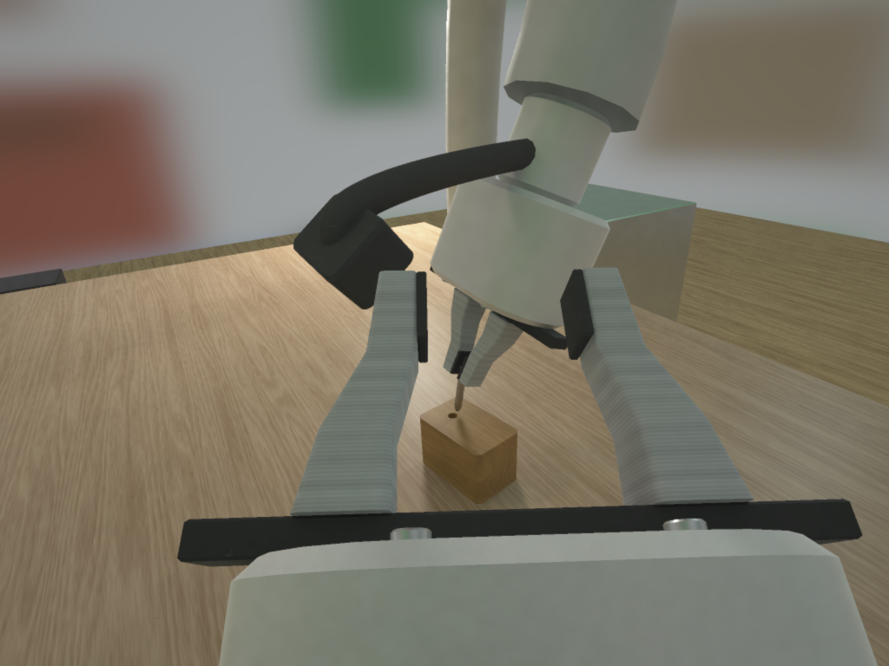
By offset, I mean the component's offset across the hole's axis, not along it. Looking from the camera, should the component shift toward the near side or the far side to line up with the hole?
Near side

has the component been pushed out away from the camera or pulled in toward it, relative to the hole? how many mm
pushed out away from the camera, 2 mm

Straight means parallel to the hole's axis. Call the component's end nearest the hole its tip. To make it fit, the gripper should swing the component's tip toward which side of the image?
Right

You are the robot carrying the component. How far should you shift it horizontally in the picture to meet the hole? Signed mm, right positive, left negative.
-3 mm

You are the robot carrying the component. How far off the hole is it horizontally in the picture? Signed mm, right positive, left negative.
+3 mm

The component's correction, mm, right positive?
-3 mm
